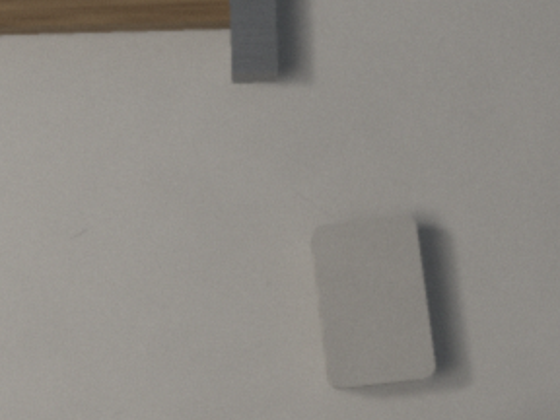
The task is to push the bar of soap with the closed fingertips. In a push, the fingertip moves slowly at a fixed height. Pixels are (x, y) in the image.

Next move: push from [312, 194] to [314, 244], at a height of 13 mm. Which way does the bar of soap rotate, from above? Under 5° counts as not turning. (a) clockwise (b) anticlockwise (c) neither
b
